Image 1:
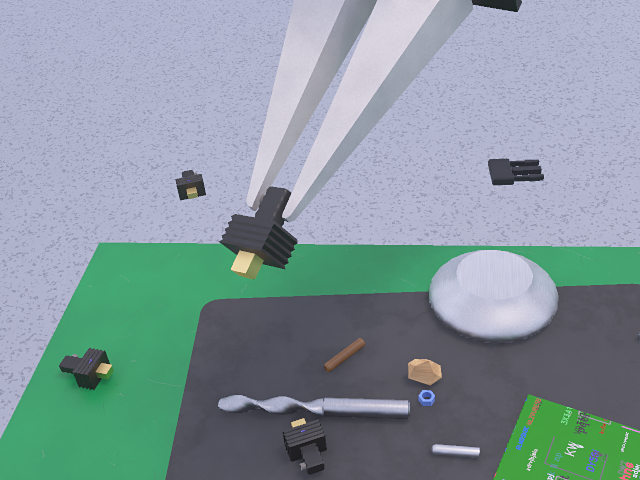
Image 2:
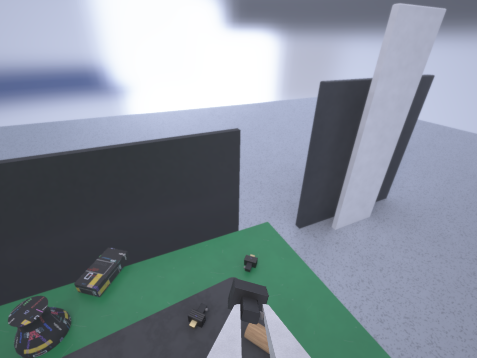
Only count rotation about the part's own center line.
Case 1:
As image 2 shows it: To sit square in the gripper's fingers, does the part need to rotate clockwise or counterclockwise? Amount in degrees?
16.2° counterclockwise
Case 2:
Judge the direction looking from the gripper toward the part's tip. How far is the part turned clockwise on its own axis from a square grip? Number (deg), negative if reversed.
+16.2
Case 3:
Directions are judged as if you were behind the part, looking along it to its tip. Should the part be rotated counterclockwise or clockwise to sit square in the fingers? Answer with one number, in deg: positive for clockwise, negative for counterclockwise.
-16.2
